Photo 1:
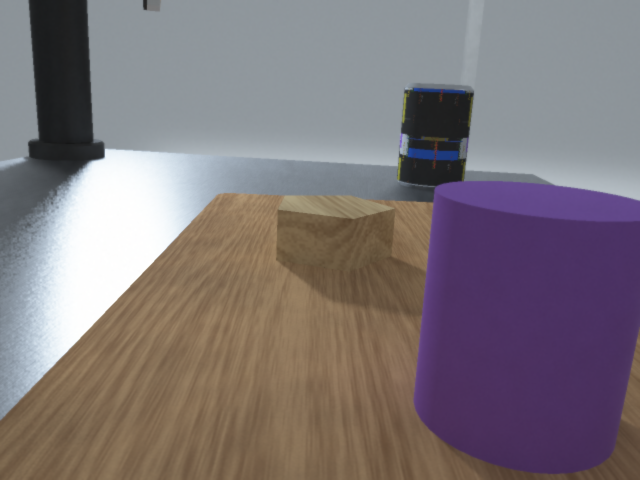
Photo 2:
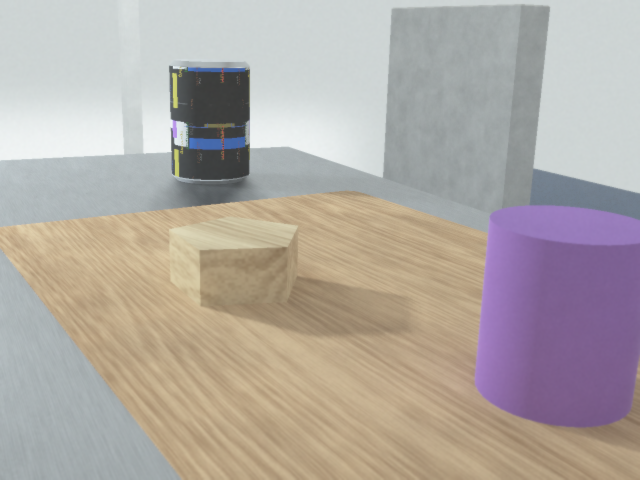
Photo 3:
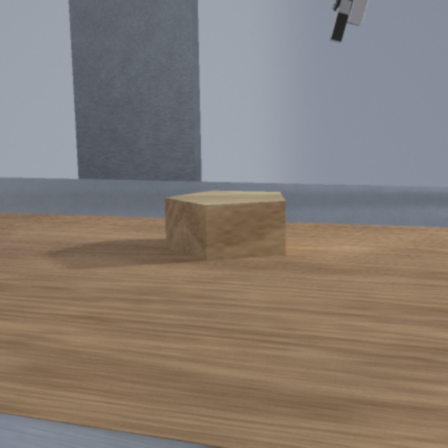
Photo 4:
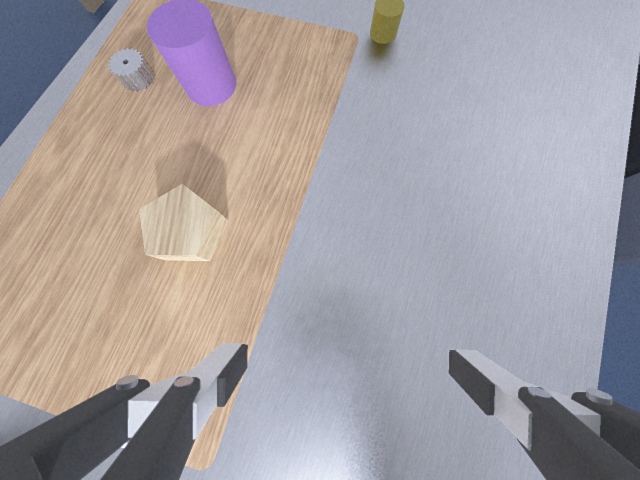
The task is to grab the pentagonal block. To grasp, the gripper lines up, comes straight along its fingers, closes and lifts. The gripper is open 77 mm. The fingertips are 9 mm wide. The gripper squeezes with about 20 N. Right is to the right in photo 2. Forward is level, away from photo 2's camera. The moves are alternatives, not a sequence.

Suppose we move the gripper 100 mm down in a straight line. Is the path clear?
Yes

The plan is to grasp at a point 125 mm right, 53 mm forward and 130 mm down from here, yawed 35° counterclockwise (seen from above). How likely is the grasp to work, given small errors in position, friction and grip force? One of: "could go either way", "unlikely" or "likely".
unlikely

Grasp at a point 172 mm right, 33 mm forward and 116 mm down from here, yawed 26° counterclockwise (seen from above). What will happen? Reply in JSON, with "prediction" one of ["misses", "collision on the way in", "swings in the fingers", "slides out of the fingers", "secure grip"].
{"prediction": "collision on the way in"}

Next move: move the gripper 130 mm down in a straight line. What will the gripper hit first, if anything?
Nothing

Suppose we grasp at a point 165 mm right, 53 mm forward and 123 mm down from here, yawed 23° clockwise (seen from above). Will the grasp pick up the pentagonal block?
Yes.

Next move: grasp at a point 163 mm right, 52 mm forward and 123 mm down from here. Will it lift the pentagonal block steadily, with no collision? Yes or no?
Yes

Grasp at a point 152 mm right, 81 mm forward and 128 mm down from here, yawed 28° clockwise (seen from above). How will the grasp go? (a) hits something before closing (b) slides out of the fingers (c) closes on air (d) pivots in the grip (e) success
b

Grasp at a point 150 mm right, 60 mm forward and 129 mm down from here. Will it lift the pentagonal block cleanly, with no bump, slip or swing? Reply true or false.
true
